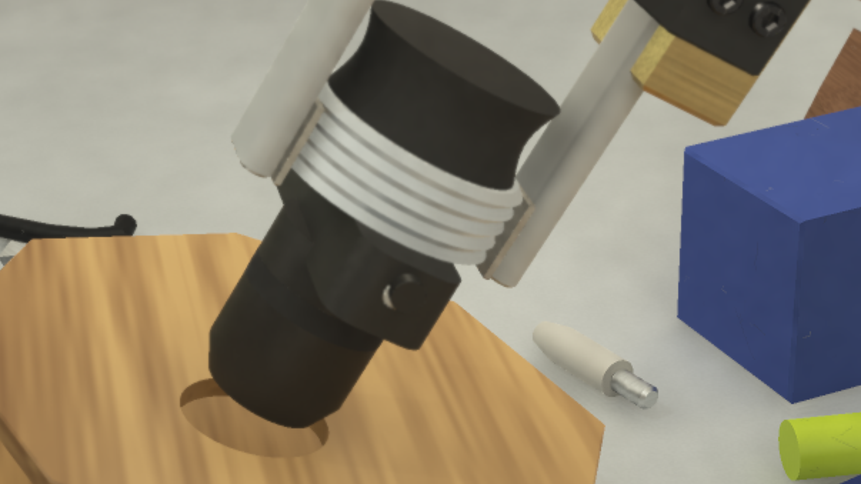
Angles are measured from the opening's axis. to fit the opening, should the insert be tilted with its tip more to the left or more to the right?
right

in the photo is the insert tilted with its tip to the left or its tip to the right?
left

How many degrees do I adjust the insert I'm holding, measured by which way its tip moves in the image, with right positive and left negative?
15°

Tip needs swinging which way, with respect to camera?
Away from the camera.

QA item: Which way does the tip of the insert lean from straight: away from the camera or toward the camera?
The tip leans 5° toward the camera.

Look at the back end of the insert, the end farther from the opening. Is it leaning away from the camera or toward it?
Away
